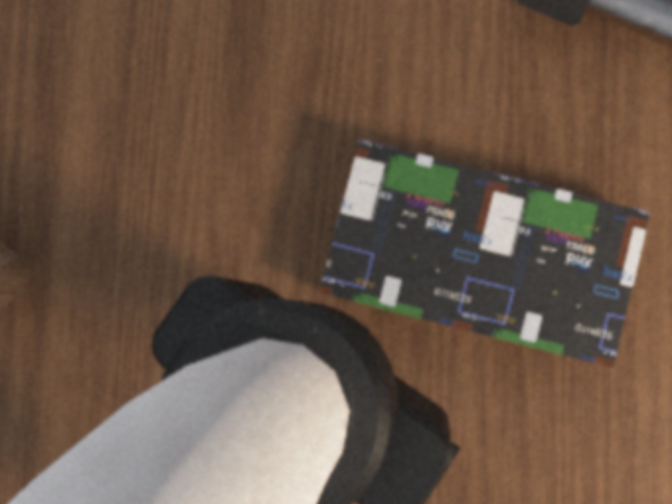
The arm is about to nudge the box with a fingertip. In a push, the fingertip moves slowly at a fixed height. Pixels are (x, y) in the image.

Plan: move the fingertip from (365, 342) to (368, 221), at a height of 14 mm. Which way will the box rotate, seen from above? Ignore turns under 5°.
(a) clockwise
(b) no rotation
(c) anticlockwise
a
